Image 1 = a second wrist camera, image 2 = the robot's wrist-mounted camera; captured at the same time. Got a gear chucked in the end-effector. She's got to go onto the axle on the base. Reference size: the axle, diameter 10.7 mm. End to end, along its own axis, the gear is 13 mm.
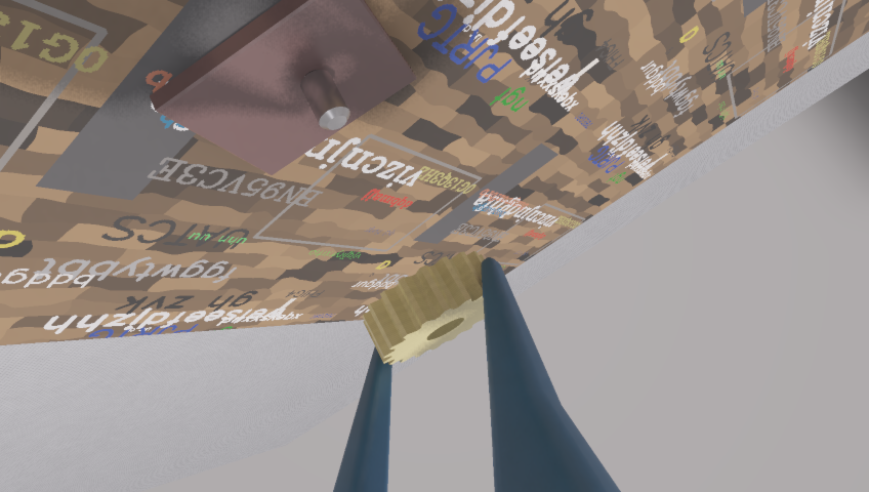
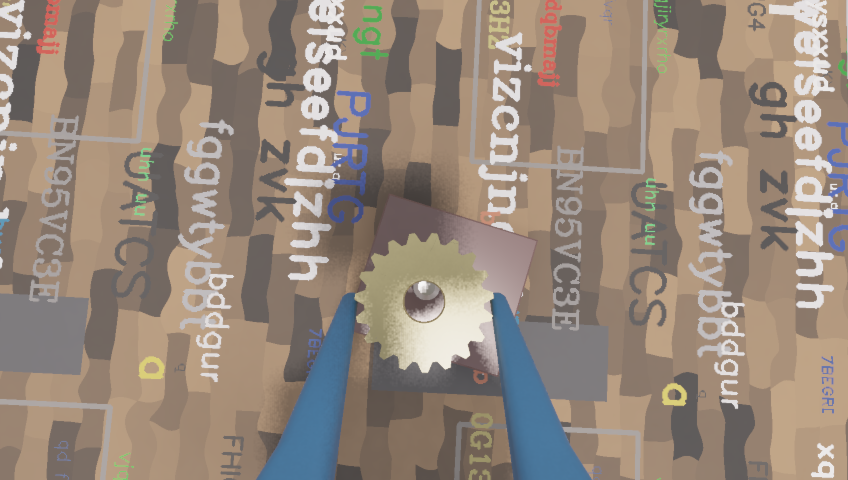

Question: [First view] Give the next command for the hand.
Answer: Move the gear 6 mm away from the camera. Then slide it straight on.
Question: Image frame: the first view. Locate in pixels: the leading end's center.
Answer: [423, 289]
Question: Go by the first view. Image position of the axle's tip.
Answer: [337, 122]
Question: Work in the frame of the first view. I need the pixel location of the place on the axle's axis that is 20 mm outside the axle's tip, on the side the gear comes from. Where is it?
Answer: [362, 172]
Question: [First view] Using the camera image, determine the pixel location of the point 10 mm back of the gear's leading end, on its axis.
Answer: [440, 320]
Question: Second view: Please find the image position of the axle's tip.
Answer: [426, 286]
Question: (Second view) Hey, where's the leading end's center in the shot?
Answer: [424, 301]
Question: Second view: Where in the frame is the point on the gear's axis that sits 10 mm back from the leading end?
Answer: [424, 301]
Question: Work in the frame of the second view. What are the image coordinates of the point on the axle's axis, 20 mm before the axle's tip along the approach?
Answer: [428, 285]
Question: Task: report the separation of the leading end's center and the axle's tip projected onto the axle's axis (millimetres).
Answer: 64
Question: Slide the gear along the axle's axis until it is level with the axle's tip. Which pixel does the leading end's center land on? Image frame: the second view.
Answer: [419, 299]
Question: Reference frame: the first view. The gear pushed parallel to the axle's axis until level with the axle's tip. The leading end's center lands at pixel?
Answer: [332, 113]
